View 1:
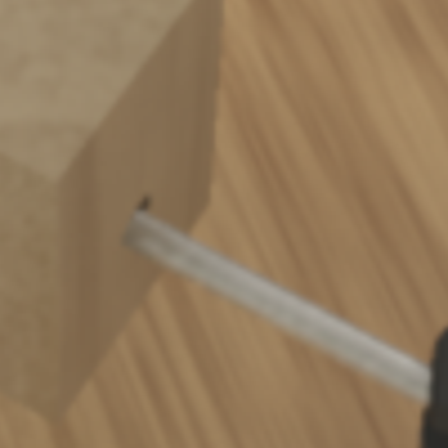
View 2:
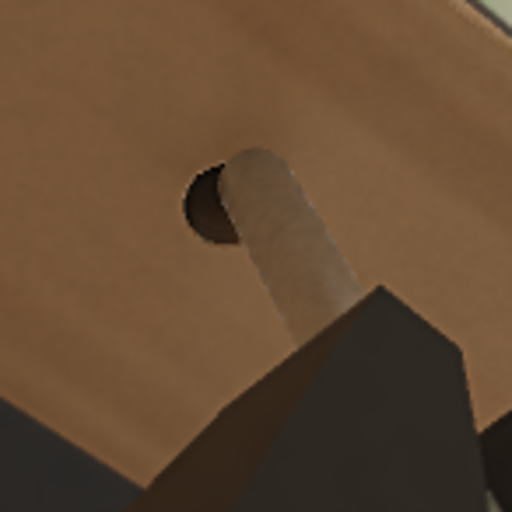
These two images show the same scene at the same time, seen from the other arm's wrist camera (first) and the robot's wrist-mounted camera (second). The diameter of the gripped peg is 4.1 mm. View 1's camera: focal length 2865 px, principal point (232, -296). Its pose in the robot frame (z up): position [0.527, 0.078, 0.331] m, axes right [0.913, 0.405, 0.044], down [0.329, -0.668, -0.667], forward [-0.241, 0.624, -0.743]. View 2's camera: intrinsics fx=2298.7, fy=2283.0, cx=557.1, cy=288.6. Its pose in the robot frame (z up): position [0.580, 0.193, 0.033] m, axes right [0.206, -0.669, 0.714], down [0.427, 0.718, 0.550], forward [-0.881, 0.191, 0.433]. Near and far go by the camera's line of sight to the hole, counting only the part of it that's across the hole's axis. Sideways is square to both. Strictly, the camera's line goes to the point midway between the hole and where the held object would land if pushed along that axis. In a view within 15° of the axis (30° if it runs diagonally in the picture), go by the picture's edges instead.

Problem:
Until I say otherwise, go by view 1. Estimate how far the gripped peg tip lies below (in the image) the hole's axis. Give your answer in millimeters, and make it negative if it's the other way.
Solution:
1.5
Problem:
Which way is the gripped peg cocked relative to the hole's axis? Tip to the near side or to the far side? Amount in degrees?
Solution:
0 degrees
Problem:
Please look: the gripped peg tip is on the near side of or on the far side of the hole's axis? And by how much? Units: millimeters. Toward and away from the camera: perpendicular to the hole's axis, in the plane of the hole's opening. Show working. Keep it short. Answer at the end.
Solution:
View 1: tip at (132, 227), hole at (140, 215)
View 2: tip at (255, 184), hole at (228, 205)
Let g be the gap along the axis, d the offset away from view 1's camera, and s the offset downward in view 1
s ≈ 1.5 mm
In view 1 it looks -0.2 mm out along the axis: 0.97 g + 0.26 d = -0.2
In view 2 it looks 1.8 mm across the axis (right is positive): -0.82 d + 0.57 s = 1.8
Solving: g = 0.1 mm, d = -1.2 mm
Answer: 1.2 mm to the near side
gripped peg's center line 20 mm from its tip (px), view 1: (298, 317)
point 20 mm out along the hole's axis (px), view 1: (306, 303)
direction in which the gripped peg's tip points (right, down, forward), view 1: [-0.86, -0.40, 0.31]
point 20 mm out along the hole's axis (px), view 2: (291, 338)
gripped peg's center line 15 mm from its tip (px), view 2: (306, 276)
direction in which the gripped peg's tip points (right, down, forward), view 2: [-0.28, -0.34, 0.90]
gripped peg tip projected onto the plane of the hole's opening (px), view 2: (255, 183)
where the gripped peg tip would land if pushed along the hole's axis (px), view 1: (130, 226)
